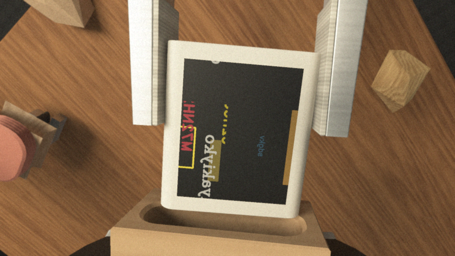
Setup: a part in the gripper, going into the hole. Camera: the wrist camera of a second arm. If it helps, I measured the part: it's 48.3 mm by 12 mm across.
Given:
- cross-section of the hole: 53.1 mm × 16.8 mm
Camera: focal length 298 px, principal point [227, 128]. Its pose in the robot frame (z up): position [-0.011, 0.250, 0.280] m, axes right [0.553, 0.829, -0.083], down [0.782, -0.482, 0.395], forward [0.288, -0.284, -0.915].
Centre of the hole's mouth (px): [222, 216]
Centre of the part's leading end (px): [229, 206]
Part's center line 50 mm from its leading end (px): [243, 62]
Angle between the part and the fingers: 4°
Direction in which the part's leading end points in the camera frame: [-0.08, 0.98, 0.20]
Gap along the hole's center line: 1.3 mm
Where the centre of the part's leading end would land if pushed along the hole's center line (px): [229, 209]
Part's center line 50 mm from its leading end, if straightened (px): [236, 62]
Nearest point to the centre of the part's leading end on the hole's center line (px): [222, 212]

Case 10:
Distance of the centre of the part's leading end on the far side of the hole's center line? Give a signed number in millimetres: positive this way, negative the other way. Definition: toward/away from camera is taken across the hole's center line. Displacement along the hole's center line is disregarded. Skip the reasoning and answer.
5.6

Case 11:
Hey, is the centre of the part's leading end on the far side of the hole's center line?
Yes

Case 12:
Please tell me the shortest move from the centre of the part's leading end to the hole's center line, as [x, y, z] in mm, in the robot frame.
[-2.5, -1.0, 5.6]

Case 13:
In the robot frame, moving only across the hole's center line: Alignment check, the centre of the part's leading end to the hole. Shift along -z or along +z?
+z

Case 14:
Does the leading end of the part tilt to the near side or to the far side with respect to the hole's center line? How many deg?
Far side, 3°

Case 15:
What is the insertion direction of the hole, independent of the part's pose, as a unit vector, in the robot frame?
[0.79, -0.55, 0.26]

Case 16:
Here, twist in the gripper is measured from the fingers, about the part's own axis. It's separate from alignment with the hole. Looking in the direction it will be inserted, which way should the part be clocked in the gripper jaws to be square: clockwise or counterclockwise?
Clockwise

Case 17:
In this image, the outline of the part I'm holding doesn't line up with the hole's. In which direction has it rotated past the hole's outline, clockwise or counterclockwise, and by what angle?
Counterclockwise, 7°.

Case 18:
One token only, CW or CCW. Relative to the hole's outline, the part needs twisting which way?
CW
